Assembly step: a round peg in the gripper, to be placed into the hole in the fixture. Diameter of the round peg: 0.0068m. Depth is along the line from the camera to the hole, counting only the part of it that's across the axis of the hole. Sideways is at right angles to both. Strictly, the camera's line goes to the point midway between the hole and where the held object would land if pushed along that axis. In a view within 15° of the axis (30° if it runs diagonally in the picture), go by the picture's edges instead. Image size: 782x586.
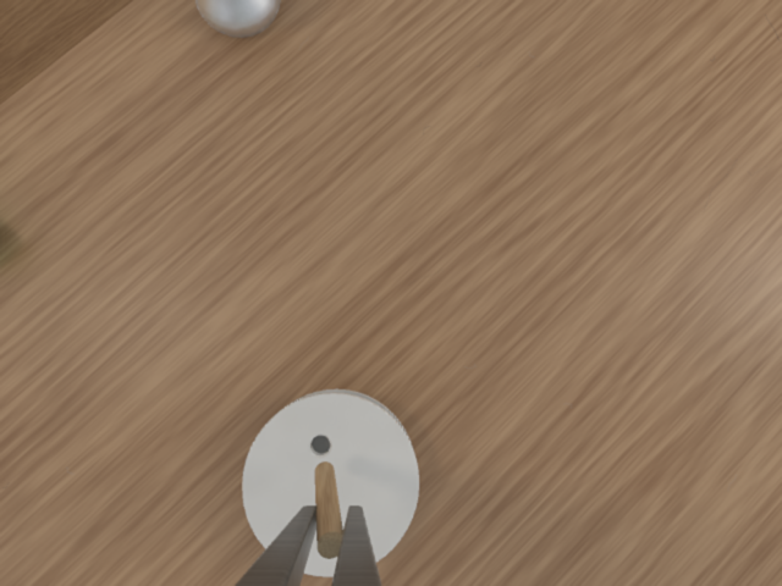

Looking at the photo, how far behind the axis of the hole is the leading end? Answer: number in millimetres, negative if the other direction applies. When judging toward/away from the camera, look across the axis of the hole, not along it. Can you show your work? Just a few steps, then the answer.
Leading end at x=324, y=471, hole at x=320, y=445
Gap along the axis ≈ 14.0 mm
Pushed straight in, it lands at x=329, y=459
Its miss has a component of 8.8 px away from the viewer
Scale that way ≈ 2.73 px/mm
Offset = 8.8 / 2.73 = 3.2 mm
=> 3.2
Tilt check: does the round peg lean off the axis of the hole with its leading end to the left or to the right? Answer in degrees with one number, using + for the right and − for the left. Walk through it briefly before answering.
Leading end at x=324, y=471
30 mm back along its center line: x=328, y=517
If it were straight, that would be at x=310, y=505
The difference has a component of 21.0 px to the right
At about 3.63 px/mm, that's 21.0 / 3.63 = 5.8 mm
Its back end leans asin(5.8 / 30) = 11° that way, so its leading end points to the left
=> -11
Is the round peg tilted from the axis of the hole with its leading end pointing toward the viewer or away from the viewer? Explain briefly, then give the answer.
Leading end at x=324, y=471
30 mm back along its center line: x=328, y=517
If it were straight, that would be at x=310, y=505
The difference has a component of 4.4 px away from the viewer
At about 3.81 px/mm, that's 4.4 / 3.81 = 1.2 mm
Its back end leans asin(1.2 / 30) = 2° that way, so its leading end points toward the viewer
=> Toward
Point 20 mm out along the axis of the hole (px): x=312, y=461
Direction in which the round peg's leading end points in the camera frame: [-0.19, -0.01, 0.98]
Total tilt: 11°
